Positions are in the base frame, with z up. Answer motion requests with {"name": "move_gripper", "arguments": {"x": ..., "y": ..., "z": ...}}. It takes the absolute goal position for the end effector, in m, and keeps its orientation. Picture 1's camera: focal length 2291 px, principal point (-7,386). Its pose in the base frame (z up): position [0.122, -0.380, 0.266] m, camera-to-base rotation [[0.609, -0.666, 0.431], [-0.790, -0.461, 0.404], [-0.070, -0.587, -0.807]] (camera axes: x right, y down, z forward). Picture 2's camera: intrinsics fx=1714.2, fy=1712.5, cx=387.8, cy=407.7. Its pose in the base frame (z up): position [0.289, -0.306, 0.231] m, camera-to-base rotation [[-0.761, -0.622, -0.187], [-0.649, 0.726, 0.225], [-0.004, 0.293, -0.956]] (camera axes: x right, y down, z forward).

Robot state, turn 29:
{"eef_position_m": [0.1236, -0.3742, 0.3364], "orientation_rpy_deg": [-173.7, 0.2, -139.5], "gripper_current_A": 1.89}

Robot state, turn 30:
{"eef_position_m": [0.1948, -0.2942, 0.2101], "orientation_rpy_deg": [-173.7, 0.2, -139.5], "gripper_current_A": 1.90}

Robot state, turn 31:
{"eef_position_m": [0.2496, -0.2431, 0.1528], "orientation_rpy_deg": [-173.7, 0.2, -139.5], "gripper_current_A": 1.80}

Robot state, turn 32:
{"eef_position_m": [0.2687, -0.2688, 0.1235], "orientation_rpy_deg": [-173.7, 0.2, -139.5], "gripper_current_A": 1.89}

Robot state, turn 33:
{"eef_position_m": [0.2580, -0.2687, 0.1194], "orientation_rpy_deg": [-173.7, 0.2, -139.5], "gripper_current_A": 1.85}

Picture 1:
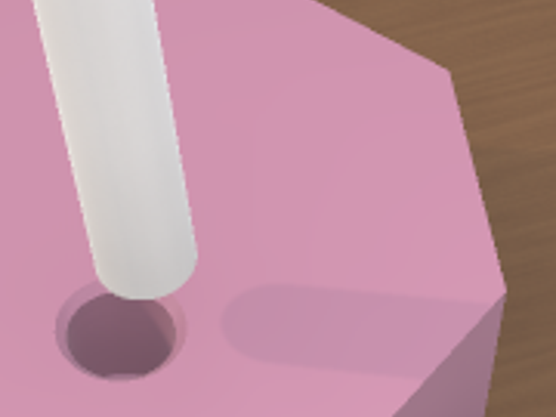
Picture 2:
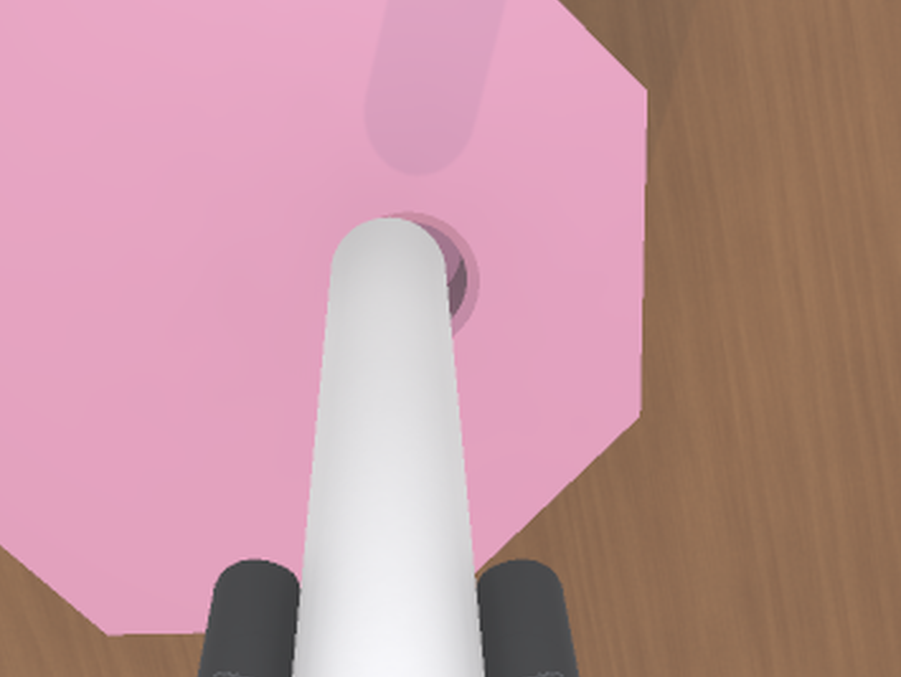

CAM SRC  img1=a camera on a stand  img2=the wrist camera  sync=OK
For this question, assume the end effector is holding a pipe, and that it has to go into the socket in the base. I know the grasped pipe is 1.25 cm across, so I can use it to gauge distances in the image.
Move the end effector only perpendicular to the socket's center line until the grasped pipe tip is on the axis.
{"name": "move_gripper", "arguments": {"x": 0.2540, "y": -0.2675, "z": 0.1194}}
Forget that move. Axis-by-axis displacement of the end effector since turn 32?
[-0.0107, 0.0001, -0.0041]
